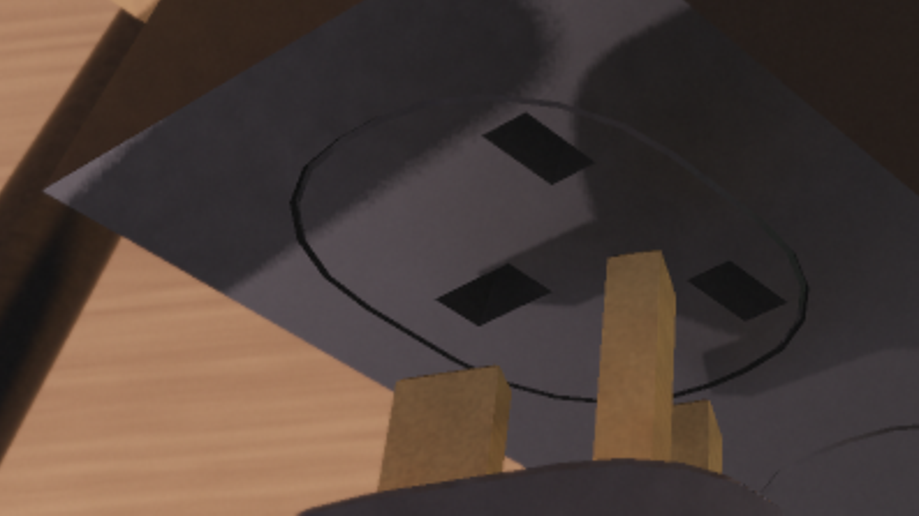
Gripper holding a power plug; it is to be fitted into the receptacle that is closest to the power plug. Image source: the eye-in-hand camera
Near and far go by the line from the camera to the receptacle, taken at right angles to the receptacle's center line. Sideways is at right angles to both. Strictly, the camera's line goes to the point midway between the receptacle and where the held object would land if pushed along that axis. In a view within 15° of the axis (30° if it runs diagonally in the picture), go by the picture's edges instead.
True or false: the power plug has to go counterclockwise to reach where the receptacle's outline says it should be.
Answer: True.
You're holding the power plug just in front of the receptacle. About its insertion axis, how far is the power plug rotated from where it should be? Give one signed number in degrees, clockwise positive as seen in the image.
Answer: +33°
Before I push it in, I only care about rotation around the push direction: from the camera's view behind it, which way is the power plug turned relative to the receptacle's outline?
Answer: Clockwise
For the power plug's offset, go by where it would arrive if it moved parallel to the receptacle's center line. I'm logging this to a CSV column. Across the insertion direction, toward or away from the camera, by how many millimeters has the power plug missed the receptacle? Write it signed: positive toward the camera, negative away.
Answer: -7.1
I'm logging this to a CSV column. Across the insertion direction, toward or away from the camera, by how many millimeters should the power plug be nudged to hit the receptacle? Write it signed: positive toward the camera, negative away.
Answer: 7.1
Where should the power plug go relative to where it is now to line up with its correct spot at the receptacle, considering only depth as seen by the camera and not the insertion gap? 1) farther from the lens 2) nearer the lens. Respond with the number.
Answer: 2
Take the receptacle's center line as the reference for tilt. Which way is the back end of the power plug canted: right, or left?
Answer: It's canted right.
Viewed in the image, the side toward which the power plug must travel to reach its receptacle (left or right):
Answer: Left
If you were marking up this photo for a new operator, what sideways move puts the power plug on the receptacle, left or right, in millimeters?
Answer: Left, 1.8 mm
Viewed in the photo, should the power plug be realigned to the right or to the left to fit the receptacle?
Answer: Left
